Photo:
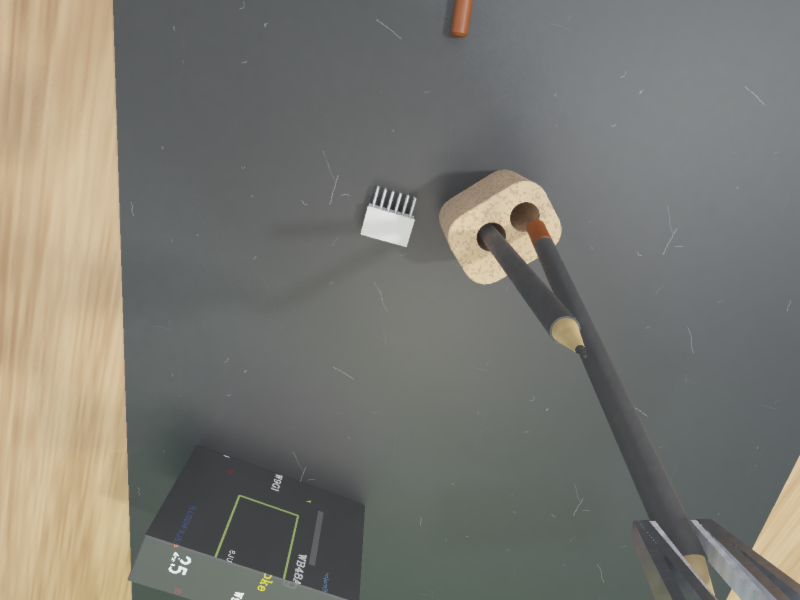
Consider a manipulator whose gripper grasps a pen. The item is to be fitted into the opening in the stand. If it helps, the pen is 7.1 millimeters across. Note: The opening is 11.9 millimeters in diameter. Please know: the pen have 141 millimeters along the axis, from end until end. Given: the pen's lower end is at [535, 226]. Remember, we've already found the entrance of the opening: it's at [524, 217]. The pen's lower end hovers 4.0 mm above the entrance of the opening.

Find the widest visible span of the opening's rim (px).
31 px

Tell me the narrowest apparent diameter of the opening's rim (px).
28 px

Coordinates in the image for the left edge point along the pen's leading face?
[528, 226]

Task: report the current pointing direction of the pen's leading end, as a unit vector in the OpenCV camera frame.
[-0.03, -0.61, 0.79]

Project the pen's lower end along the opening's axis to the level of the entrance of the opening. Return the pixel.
[532, 224]

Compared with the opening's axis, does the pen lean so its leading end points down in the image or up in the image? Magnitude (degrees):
up, 17°

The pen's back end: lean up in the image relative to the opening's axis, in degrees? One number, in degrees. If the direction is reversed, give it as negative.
-17

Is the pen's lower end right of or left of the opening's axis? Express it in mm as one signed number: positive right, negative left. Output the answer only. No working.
+3

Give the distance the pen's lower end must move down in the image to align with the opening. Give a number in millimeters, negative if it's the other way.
-3

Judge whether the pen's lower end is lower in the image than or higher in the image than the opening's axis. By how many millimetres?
lower, 3 mm
